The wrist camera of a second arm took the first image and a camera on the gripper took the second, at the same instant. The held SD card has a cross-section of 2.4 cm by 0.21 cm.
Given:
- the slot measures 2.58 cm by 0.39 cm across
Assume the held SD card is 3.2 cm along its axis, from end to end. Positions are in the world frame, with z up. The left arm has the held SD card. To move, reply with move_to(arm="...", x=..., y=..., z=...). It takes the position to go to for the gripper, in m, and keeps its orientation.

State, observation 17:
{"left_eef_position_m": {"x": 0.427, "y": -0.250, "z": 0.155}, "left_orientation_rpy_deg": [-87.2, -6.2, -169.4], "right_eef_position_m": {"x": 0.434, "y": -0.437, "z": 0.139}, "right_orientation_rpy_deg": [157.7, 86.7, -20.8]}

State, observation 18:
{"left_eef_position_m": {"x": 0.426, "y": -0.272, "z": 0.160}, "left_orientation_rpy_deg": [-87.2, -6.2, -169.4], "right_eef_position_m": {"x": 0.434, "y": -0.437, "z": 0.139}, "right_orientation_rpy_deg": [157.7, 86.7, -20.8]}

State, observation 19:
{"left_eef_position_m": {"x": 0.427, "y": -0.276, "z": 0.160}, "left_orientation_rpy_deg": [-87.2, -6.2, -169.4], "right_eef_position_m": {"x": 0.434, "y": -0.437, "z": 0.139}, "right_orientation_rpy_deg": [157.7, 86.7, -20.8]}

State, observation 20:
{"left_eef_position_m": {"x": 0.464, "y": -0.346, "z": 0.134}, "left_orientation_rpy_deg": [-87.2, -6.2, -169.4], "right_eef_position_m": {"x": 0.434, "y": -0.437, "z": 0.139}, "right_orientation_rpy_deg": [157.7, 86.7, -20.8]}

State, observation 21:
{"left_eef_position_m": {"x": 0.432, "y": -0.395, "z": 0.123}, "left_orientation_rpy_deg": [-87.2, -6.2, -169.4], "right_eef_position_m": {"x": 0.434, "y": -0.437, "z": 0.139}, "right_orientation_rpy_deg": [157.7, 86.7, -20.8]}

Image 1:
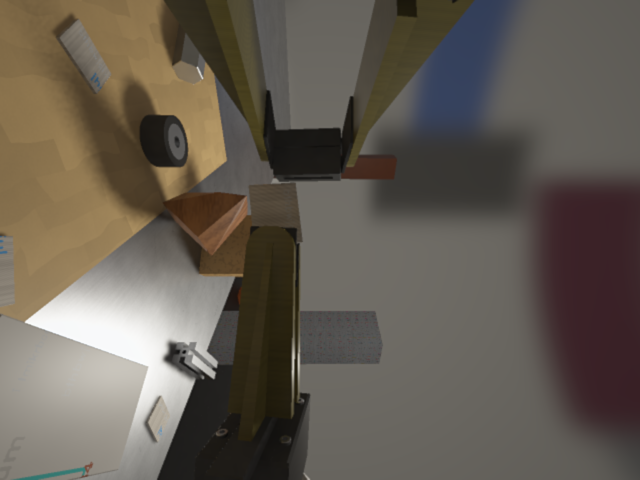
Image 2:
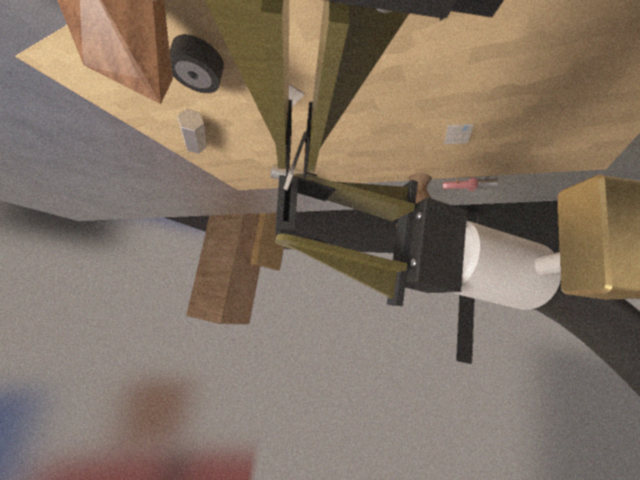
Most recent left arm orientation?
[-87.2, -6.2, -169.4]
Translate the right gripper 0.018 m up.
move_to(arm="right", x=0.434, y=-0.437, z=0.157)
